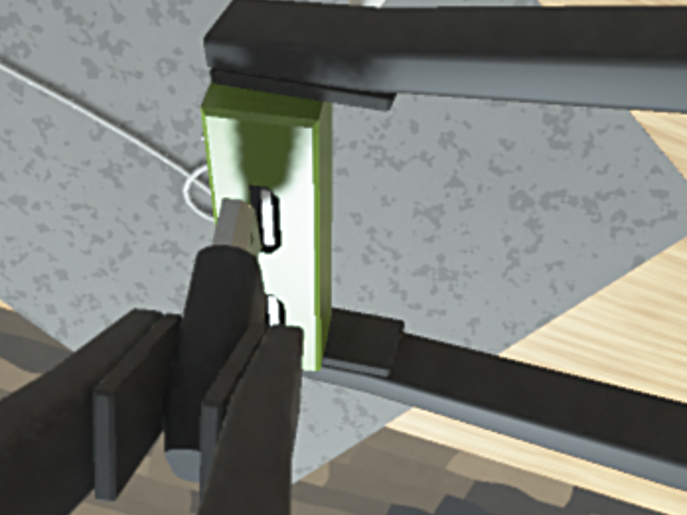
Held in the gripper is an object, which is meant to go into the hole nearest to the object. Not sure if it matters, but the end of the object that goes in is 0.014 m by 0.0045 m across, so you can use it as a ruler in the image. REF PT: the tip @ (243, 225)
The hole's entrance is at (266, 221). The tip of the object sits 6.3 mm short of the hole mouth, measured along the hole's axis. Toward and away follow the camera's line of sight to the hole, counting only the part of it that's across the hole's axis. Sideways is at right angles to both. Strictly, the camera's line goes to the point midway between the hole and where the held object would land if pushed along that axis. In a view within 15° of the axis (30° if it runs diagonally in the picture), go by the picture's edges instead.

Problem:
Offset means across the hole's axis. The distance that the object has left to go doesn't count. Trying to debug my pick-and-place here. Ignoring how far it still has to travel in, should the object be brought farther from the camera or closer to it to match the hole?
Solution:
Farther
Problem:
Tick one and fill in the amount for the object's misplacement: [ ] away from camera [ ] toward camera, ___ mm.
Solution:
Toward camera, 3.6 mm
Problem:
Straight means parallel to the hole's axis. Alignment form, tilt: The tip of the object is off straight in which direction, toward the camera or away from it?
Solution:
The tip is off straight by 12.8° toward the camera.
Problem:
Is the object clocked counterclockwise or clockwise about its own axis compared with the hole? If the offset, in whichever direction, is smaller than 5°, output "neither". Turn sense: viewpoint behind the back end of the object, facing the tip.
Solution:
neither
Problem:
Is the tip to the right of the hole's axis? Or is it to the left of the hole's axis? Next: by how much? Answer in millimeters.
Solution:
3.2 mm left
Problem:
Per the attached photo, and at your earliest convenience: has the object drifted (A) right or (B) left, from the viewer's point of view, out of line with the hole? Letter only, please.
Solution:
B
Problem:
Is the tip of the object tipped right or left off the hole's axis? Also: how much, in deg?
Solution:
4.5° left
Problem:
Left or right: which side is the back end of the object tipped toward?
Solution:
Right
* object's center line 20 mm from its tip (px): (220, 342)
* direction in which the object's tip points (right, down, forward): [0.06, -0.88, 0.47]
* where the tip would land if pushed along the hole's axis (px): (251, 199)
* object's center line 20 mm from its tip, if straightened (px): (213, 322)
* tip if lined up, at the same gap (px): (259, 248)
